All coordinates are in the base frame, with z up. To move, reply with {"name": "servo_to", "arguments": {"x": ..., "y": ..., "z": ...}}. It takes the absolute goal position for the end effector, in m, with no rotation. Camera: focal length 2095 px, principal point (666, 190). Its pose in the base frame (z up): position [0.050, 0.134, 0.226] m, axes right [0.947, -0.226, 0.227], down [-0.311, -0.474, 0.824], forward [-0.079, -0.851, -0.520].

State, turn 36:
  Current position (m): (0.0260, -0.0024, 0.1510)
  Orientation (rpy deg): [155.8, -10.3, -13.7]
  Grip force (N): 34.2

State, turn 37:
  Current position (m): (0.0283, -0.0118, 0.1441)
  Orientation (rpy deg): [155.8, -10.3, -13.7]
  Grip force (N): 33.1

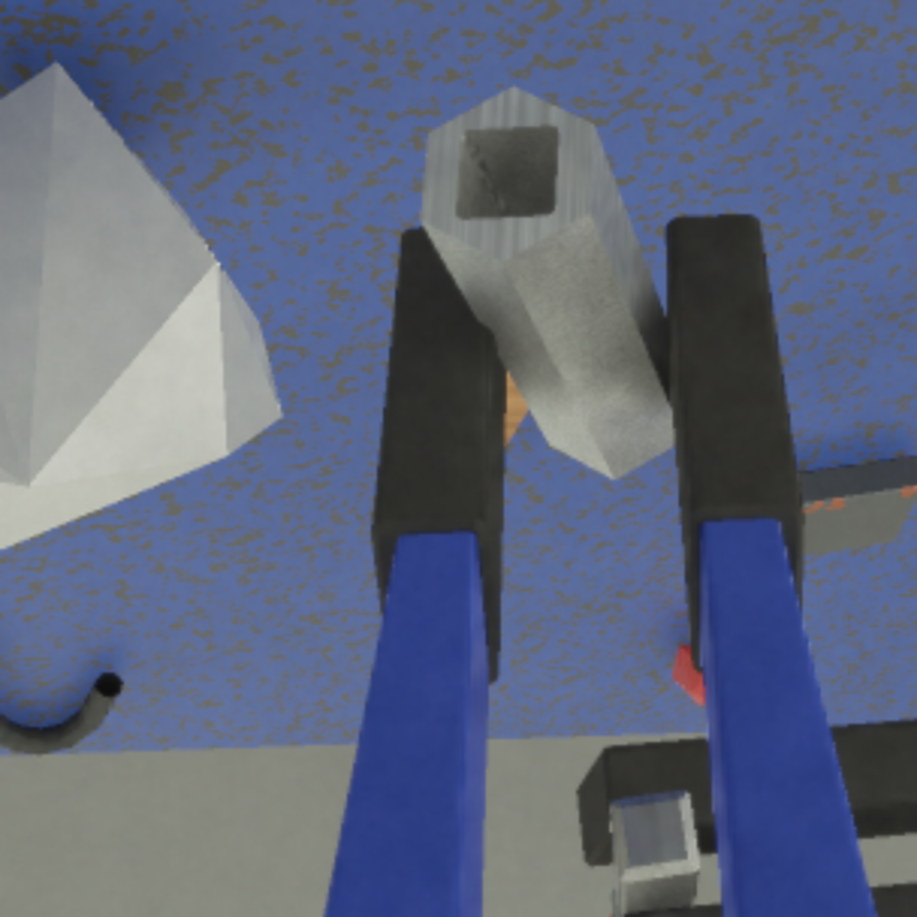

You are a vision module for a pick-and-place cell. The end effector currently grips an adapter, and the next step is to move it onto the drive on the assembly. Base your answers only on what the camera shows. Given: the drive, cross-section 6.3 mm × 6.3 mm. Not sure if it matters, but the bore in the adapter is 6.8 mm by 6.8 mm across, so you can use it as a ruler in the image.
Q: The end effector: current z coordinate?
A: 0.1441

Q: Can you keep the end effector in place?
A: {"name": "servo_to", "arguments": {"x": 0.0283, "y": -0.0118, "z": 0.1441}}
